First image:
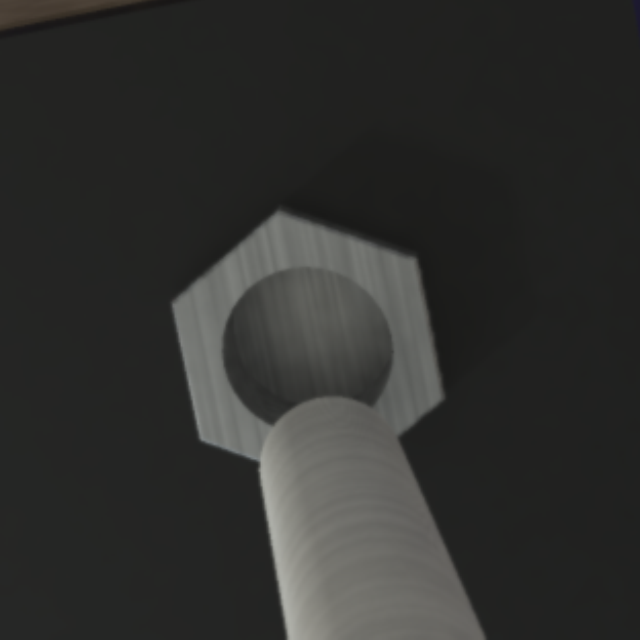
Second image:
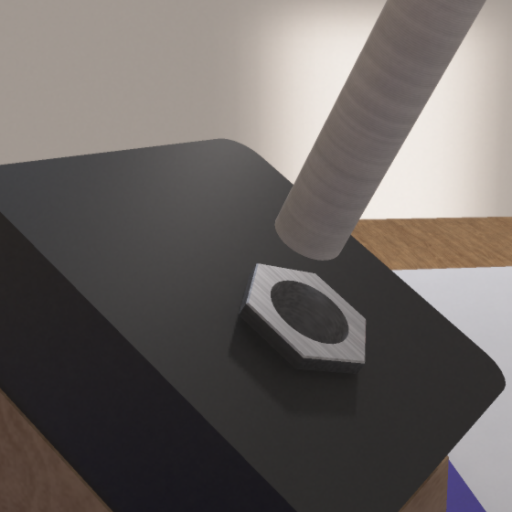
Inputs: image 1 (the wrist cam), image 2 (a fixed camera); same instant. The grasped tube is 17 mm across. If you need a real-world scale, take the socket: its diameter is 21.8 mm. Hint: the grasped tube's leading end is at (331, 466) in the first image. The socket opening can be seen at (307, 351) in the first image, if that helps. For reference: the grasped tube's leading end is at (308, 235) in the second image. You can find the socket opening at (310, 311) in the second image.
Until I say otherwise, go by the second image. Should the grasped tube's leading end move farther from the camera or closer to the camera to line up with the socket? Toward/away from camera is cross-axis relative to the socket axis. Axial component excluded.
closer

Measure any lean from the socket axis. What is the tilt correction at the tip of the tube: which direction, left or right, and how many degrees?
Left, 4°

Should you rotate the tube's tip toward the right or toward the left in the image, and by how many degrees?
Toward the left, 4°

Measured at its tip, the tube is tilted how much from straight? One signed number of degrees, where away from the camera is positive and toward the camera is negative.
+8°

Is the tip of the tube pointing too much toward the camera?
No

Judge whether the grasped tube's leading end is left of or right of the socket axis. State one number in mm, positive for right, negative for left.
-10
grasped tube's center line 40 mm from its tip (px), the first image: (369, 593)
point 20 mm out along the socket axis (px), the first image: (295, 394)
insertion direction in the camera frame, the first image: [0.12, -0.11, 0.99]
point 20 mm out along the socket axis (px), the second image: (352, 249)
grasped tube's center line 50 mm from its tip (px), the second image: (406, 55)
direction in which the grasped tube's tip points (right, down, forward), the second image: [-0.43, 0.73, 0.53]
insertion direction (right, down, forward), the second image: [-0.52, 0.75, 0.41]
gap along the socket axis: 16 mm
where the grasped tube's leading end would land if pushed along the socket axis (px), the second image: (275, 285)
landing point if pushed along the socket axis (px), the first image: (338, 426)

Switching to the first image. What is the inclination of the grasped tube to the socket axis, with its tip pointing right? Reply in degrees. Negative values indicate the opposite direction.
-8

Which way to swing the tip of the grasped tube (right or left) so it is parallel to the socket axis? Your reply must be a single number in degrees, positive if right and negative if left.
8
